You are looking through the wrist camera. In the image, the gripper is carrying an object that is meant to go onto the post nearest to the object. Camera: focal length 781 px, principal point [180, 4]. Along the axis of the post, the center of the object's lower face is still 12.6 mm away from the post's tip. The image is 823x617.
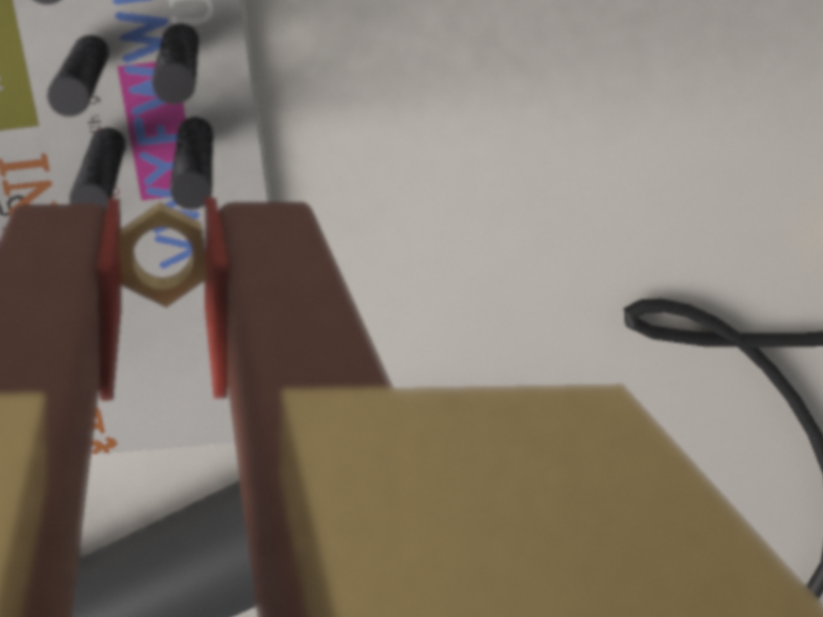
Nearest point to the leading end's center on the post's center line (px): [187, 242]
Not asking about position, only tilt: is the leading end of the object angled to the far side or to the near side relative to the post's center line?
Far side
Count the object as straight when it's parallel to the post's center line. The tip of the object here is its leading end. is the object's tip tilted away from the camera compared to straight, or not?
yes
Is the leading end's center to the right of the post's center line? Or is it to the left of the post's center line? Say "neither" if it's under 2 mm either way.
Left
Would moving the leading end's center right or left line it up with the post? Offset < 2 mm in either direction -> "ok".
Right
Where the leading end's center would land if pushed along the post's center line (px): [169, 196]
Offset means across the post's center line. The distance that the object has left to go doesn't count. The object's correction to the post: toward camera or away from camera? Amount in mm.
Toward camera, 1 mm.
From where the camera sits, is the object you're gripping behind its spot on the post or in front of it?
Behind
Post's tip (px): [190, 191]
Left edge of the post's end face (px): [169, 189]
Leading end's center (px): [162, 247]
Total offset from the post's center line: 3 mm
